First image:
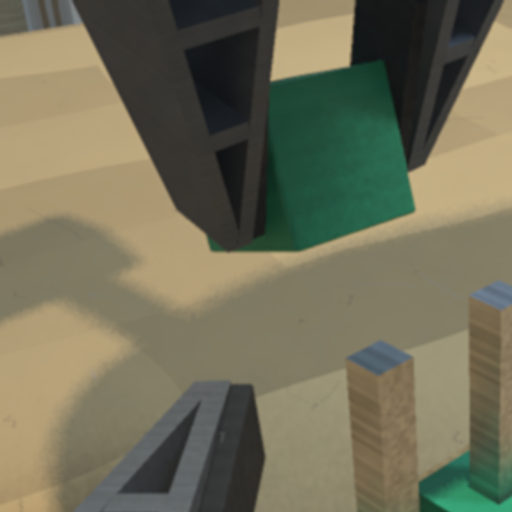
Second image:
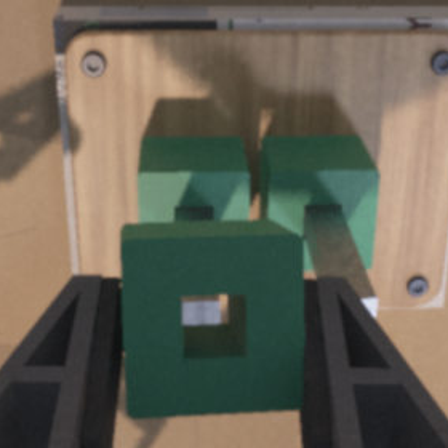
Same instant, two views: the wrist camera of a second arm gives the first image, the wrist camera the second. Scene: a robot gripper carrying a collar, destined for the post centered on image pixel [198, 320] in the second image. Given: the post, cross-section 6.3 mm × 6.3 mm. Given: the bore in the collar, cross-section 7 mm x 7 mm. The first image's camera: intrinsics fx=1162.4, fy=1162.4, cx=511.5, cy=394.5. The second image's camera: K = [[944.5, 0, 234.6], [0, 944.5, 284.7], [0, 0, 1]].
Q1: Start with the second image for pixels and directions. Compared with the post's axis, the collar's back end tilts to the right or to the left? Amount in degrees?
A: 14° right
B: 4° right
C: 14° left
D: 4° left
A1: B
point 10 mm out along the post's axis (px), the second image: (200, 356)
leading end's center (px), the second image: (200, 297)
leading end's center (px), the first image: (313, 232)
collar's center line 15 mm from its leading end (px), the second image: (211, 319)
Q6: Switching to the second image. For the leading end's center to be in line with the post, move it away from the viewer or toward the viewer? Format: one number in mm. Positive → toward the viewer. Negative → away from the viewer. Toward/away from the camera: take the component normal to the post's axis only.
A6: -11.6
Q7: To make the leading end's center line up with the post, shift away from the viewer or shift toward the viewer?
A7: away
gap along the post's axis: 14.1 mm
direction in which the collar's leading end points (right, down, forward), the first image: [0.19, 0.93, 0.31]
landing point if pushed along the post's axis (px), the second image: (197, 250)
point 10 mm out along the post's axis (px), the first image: (375, 290)
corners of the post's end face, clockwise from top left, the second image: (176, 302), (219, 301), (219, 338), (177, 339)
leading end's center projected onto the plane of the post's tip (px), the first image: (321, 326)
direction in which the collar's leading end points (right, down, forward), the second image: [-0.12, -0.15, 0.98]
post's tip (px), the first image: (379, 357)
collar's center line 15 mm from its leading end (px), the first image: (284, 115)
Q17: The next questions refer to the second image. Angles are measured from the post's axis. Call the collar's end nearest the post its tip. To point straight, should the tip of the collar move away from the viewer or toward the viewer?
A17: toward
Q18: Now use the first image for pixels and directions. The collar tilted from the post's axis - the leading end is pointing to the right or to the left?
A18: right
